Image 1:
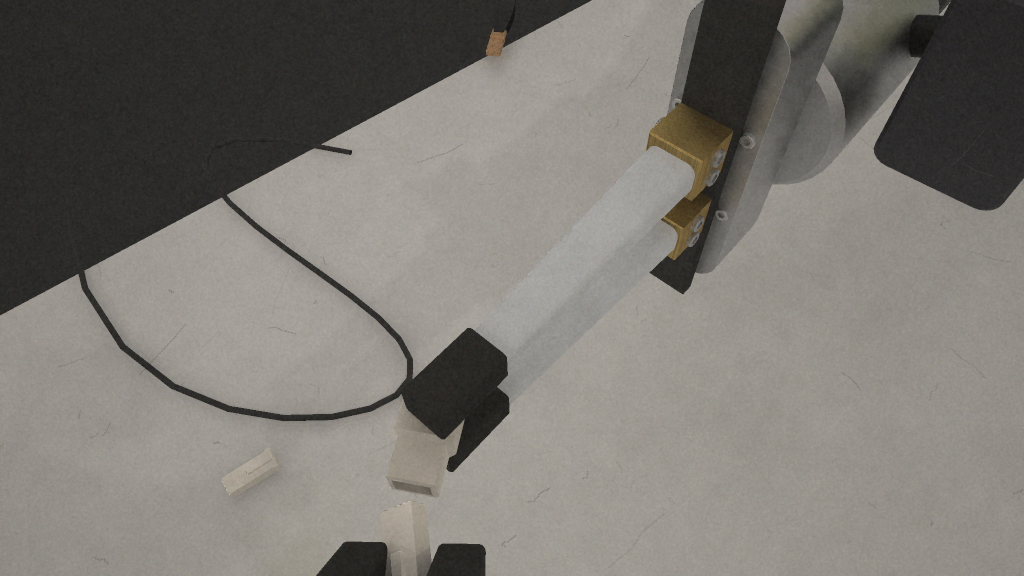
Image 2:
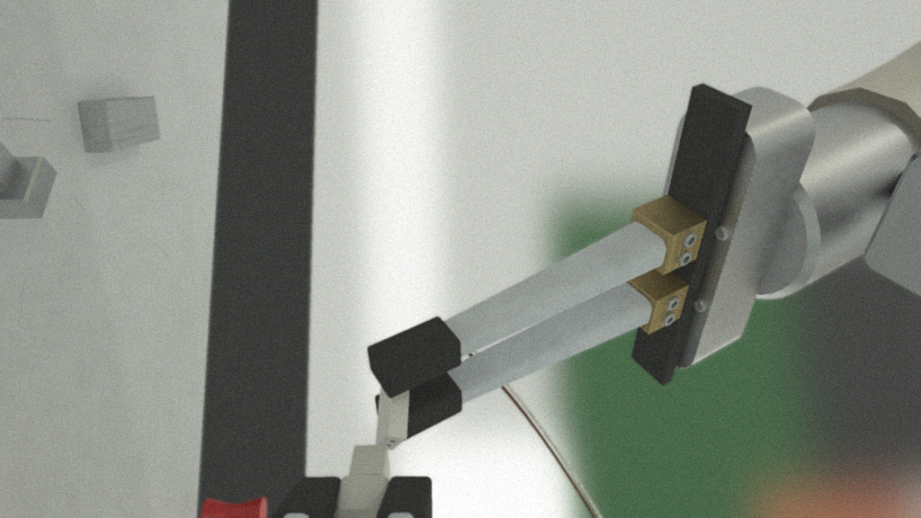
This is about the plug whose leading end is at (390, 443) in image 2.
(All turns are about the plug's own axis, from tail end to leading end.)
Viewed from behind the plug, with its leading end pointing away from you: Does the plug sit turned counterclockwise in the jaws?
Yes

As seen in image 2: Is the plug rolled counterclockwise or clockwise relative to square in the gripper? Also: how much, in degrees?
Clockwise, 31 deg
